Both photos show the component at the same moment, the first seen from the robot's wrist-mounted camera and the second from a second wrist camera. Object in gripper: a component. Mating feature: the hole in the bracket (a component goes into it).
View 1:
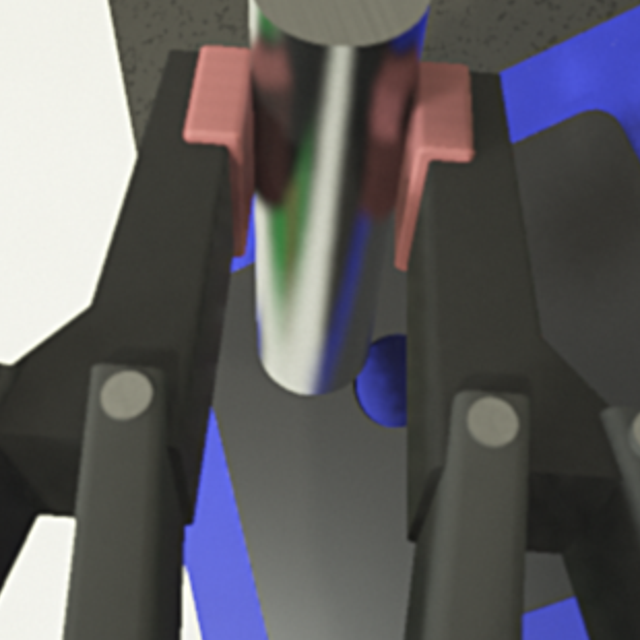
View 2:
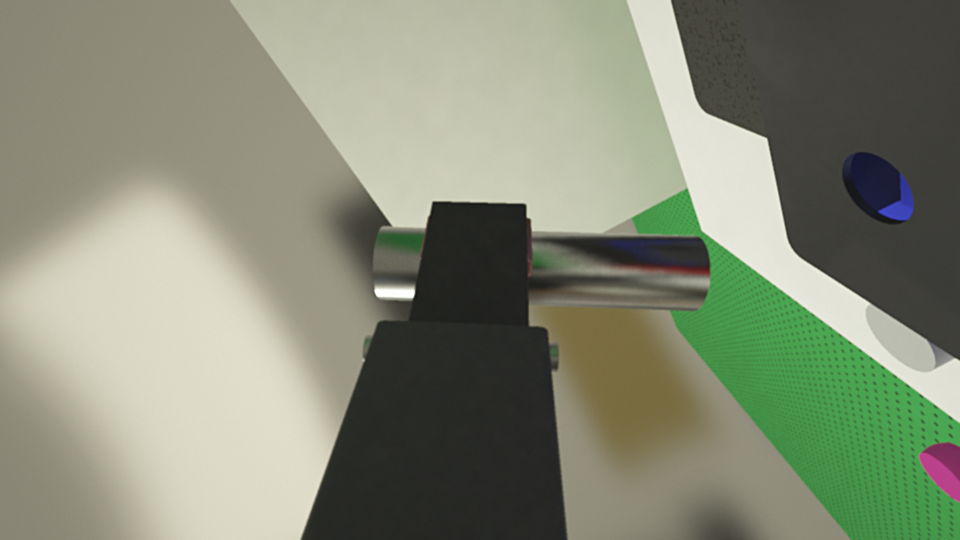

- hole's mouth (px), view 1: (395, 379)
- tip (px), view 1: (314, 342)
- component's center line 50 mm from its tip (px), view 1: (327, 171)
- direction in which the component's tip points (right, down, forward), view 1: [-0.05, 0.64, 0.77]
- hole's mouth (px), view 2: (874, 188)
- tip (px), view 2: (693, 273)
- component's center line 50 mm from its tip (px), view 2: (506, 267)
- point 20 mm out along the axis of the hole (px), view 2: (797, 226)
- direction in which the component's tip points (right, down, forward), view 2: [1.00, 0.03, -0.05]
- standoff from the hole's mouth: 48.1 mm
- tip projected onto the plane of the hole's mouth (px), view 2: (872, 184)
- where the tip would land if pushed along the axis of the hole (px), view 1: (399, 375)

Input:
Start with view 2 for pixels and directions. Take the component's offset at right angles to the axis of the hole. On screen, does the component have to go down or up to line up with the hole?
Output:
Down

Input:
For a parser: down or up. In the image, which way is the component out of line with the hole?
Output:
up

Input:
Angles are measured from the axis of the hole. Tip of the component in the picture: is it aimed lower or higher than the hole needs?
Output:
lower

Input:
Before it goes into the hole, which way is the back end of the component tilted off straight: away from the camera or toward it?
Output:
The back end is tilted 13° toward the camera.

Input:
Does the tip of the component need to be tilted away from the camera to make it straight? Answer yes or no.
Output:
no

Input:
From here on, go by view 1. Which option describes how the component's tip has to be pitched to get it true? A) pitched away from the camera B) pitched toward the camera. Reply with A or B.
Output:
B
